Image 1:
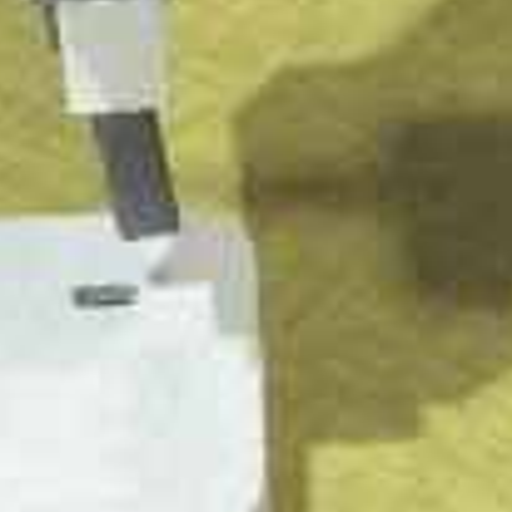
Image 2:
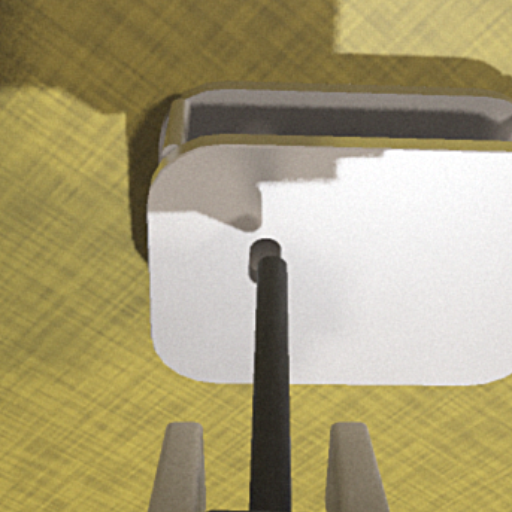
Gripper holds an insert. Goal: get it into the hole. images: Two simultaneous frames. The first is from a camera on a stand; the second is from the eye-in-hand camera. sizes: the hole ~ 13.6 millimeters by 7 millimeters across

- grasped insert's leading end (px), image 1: (150, 229)
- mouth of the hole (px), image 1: (105, 294)
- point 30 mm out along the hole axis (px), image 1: (88, 176)
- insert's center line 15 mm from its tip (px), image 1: (135, 166)
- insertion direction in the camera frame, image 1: [0.02, 0.63, 0.78]
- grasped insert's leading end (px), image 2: (272, 278)
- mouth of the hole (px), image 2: (264, 262)
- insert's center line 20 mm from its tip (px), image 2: (271, 369)
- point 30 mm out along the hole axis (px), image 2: (272, 373)
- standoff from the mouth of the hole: 16.5 mm
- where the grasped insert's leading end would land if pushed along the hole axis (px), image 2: (267, 225)
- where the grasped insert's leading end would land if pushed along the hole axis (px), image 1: (157, 292)
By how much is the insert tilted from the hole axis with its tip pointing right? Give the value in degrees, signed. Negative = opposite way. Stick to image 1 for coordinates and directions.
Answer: 5
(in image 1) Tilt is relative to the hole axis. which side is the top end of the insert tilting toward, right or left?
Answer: left
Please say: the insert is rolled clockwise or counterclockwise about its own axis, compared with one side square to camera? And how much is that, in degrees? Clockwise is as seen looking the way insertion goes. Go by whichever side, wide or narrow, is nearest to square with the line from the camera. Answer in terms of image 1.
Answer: Hard to tell from this view: somewhere between 23° clockwise and 6° counterclockwise. A closer look or another angle would help.
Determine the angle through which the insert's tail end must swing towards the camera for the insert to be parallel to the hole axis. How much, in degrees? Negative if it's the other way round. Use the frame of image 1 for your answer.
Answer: 4
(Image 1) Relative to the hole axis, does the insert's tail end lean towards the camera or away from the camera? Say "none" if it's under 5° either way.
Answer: none
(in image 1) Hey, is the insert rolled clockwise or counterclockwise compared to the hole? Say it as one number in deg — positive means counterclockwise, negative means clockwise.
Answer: 3
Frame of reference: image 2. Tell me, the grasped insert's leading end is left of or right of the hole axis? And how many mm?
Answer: 1.3 mm right
